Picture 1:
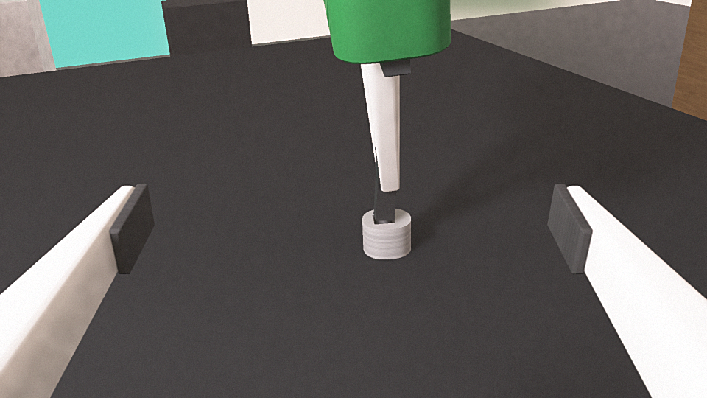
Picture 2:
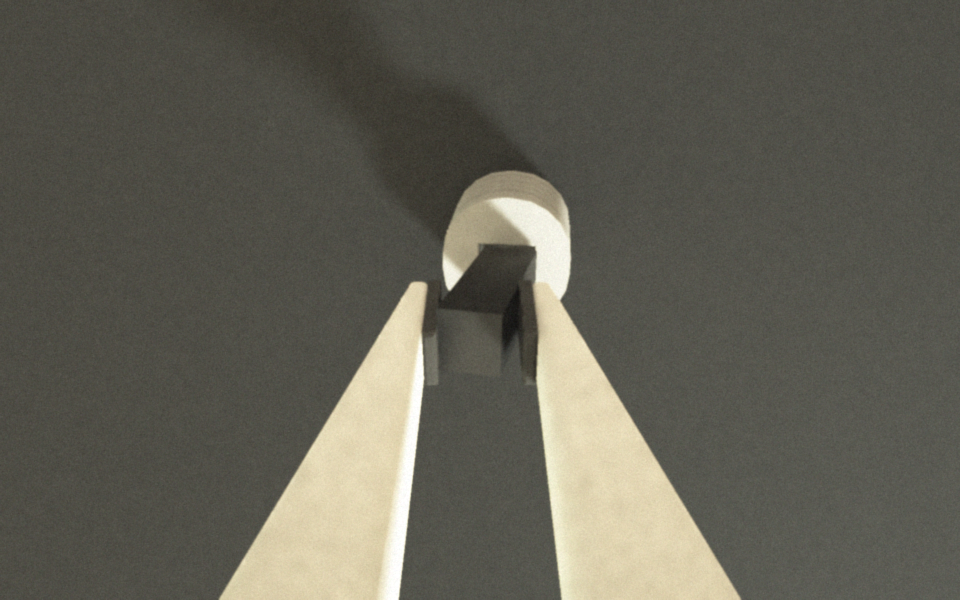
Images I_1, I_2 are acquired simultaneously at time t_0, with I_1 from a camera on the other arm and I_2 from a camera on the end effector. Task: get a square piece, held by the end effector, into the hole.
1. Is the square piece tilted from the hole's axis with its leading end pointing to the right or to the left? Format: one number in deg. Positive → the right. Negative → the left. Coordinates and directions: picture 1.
-4

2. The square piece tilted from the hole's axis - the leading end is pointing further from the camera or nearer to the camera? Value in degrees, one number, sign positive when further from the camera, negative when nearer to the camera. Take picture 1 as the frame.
-8

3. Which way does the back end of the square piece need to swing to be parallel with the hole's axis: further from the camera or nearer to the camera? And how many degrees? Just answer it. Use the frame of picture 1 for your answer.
Nearer, 8 degrees

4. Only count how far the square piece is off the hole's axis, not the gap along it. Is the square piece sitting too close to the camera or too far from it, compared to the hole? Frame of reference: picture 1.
Too close

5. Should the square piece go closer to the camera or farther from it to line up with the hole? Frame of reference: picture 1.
Farther

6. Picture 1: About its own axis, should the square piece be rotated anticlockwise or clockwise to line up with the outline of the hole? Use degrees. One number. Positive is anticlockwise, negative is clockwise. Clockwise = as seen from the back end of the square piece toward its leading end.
0

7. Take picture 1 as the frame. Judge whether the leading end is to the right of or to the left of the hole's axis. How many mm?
Right, 0.1 mm

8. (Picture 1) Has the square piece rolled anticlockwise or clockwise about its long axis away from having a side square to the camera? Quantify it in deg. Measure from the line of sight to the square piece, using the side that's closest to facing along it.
Anticlockwise, 9 degrees
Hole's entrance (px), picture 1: (383, 218)
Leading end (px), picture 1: (383, 217)
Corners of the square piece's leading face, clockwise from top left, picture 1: (373, 214), (391, 214), (394, 220), (375, 220)
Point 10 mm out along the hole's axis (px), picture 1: (383, 199)
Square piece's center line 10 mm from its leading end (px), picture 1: (385, 197)
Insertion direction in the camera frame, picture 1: [0.04, 0.90, 0.44]
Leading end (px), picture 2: (509, 273)
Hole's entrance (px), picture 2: (505, 271)
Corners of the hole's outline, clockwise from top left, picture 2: (478, 244), (534, 246), (532, 297), (478, 295)
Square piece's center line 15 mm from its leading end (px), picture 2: (491, 304)
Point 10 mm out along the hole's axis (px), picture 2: (501, 296)
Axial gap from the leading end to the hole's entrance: 1.1 mm
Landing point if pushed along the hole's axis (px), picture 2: (510, 271)
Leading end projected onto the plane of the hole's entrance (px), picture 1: (383, 219)

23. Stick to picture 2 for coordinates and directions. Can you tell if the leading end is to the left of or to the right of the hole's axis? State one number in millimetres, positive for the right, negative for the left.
0.7

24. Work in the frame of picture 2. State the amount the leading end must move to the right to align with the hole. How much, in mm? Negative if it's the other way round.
-0.7
